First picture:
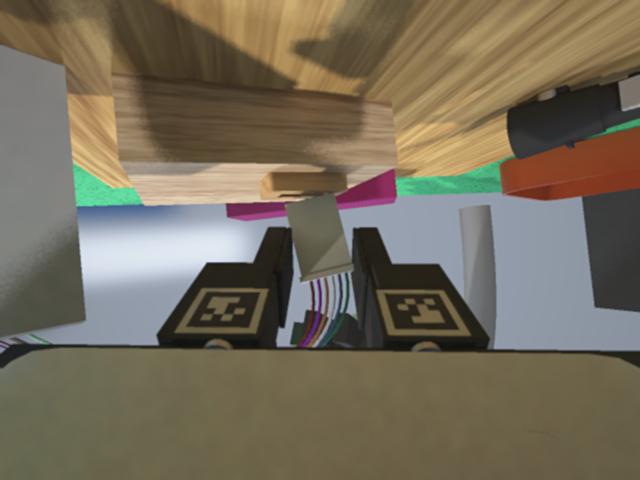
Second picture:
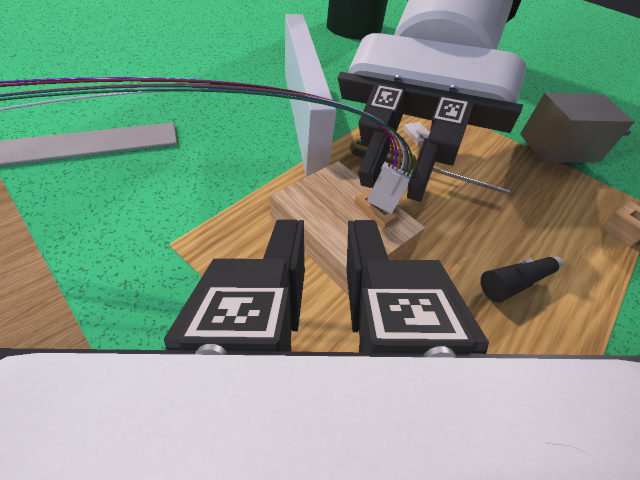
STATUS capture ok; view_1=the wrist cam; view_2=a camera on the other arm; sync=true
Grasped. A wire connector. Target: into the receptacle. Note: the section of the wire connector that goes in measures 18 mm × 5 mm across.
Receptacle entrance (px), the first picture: (304, 195)
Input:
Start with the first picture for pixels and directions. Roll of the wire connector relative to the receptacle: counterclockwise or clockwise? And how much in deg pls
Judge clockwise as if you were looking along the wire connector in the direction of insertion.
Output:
Counterclockwise, 24.7°
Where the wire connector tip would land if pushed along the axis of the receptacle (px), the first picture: (309, 195)
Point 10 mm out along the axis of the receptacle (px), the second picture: (380, 194)
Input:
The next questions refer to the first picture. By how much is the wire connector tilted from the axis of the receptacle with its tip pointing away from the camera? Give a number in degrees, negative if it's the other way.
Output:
7.8
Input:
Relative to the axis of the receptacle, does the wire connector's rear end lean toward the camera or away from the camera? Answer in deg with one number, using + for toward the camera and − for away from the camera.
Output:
7.8
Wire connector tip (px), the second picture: (379, 205)
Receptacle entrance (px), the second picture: (377, 205)
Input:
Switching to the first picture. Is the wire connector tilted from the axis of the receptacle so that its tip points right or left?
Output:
Left
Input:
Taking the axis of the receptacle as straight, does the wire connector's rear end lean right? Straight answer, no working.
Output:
Yes
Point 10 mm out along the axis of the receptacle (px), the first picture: (306, 223)
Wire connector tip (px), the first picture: (309, 199)
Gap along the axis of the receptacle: 1.7 mm
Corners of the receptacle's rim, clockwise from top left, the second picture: (364, 199), (370, 195), (390, 211), (385, 215)
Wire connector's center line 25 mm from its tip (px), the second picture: (395, 175)
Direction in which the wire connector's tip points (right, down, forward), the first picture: [-0.24, -0.96, 0.15]
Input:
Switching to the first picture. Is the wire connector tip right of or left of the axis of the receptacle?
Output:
Right
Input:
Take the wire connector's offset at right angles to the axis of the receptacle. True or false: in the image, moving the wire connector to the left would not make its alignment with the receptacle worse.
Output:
True
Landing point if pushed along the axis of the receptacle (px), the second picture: (379, 207)
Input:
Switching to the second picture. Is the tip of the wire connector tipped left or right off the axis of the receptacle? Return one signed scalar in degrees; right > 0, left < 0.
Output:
-9.0
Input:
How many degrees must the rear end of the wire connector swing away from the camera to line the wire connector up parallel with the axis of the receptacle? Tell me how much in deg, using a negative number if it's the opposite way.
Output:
-6.5
